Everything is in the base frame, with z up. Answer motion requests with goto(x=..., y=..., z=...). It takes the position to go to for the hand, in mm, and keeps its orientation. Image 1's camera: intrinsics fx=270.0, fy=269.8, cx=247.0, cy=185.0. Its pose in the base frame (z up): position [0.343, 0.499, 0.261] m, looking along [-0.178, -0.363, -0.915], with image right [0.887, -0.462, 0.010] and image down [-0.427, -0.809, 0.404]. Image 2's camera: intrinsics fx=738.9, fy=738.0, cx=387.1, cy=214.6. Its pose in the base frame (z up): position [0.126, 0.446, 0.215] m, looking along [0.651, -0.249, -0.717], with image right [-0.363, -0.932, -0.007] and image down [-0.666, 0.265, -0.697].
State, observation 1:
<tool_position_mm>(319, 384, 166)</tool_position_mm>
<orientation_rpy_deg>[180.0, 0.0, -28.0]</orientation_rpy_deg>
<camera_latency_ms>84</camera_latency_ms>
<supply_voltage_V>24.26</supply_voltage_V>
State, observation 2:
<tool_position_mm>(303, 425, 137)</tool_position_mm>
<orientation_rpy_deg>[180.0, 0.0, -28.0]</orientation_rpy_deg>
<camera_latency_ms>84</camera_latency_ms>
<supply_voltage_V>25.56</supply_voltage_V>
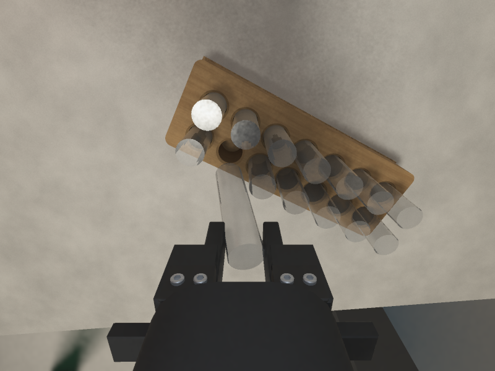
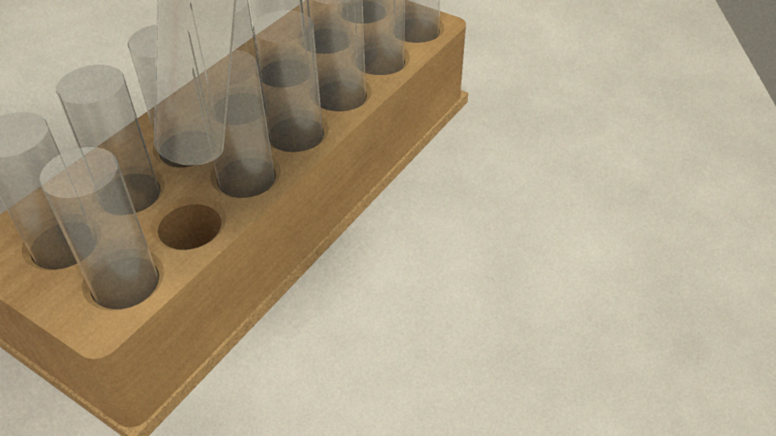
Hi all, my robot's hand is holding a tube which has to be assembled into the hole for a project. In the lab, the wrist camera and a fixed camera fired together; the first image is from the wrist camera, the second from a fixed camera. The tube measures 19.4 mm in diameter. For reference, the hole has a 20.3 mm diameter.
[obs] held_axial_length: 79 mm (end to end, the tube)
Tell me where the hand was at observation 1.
(319, 384, 166)
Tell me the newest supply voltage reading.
25.56 V
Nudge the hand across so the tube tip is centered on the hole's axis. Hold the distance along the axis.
goto(x=306, y=431, z=137)
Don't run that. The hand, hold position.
goto(x=303, y=425, z=137)
